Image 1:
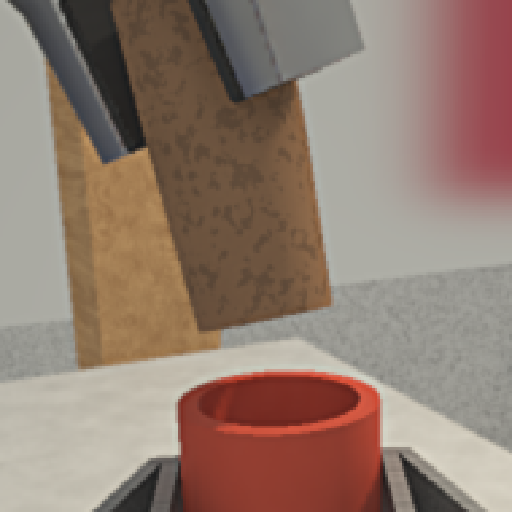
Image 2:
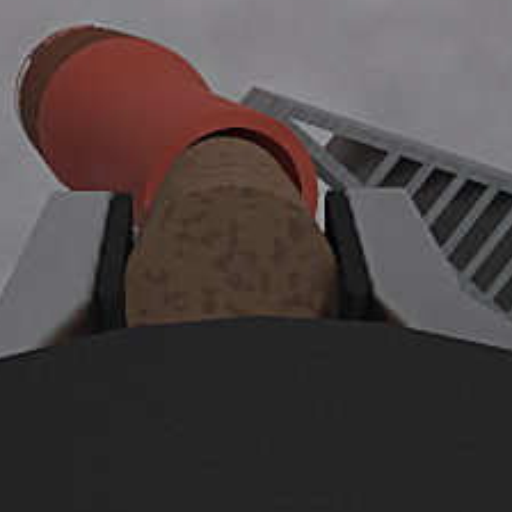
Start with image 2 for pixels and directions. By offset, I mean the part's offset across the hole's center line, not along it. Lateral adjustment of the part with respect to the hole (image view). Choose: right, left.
Right
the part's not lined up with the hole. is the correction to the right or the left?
to the right
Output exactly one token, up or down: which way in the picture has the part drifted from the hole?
up
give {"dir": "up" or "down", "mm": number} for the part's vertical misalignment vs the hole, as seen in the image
{"dir": "up", "mm": 2}
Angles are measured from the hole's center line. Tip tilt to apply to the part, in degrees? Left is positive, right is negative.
+15°
